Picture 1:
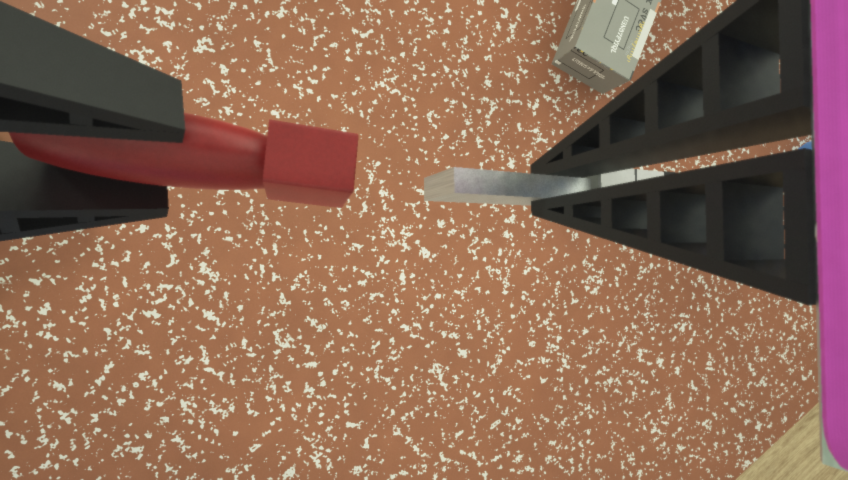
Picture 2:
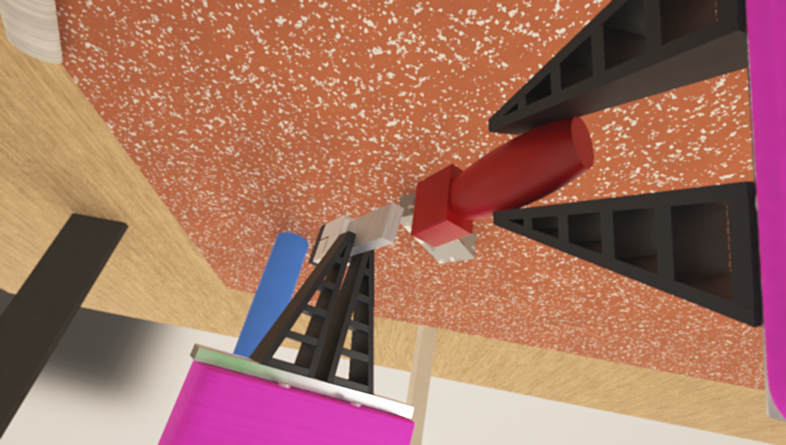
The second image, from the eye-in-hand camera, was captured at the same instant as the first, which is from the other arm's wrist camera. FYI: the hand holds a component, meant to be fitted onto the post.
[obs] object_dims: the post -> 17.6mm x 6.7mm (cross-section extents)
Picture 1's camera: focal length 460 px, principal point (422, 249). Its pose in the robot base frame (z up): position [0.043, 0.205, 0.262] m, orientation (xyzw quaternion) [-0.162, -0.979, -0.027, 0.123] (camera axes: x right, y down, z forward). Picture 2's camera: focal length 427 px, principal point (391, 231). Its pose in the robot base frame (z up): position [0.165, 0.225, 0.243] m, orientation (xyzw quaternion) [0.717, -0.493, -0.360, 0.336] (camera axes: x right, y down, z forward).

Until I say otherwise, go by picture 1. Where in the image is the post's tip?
(438, 184)
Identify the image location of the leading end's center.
(349, 174)
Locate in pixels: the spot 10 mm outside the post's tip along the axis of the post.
(404, 182)
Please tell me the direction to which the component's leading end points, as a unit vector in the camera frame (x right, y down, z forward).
[0.96, 0.10, 0.27]
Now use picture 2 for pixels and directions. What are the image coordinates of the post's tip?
(393, 222)
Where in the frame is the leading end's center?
(426, 214)
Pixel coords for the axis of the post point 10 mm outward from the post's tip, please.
(404, 218)
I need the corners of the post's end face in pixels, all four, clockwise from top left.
(392, 202), (404, 208), (394, 243), (381, 237)
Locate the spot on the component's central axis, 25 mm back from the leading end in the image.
(474, 192)
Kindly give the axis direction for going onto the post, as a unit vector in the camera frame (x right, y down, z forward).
[-0.50, 0.17, 0.85]
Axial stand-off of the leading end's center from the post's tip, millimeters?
25.6 mm
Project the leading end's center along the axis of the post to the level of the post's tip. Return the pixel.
(393, 226)
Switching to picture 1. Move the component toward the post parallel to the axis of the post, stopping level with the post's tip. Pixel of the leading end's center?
(440, 180)
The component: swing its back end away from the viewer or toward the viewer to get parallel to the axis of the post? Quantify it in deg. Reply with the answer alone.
Toward, 11 degrees
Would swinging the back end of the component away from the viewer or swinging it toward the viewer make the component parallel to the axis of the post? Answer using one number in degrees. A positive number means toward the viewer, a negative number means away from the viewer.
11
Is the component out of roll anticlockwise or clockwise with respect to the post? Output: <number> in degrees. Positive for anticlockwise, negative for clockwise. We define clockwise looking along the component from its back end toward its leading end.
2
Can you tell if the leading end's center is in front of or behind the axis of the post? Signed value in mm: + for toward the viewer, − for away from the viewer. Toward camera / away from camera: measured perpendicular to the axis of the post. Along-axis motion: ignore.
1.3
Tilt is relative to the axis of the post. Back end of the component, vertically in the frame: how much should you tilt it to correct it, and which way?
4°, down
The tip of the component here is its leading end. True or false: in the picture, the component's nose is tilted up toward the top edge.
False
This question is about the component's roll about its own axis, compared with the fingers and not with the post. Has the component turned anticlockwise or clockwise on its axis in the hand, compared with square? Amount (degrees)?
Clockwise, 26 degrees
